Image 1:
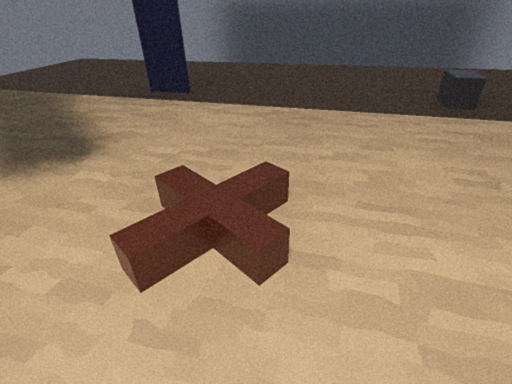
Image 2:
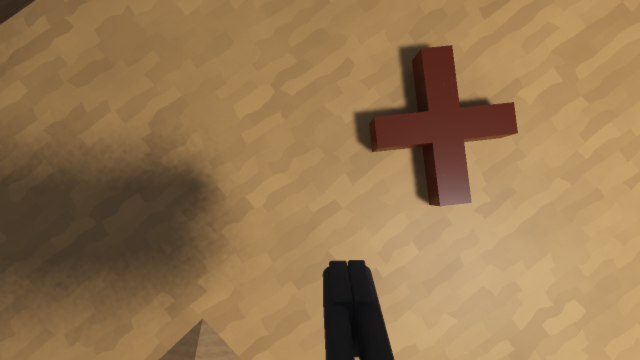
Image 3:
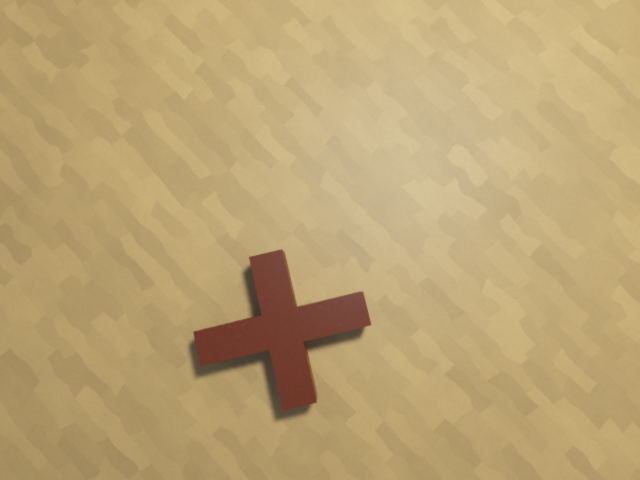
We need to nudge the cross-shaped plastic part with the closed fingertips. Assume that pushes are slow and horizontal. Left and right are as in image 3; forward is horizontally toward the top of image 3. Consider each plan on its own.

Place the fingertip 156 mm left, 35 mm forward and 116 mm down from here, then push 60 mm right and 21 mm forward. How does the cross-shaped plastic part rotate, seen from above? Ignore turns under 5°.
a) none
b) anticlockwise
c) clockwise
a

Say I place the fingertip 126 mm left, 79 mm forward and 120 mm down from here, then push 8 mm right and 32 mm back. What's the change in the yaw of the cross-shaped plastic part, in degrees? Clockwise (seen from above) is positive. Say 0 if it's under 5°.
-24

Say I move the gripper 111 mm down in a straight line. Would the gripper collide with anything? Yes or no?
No
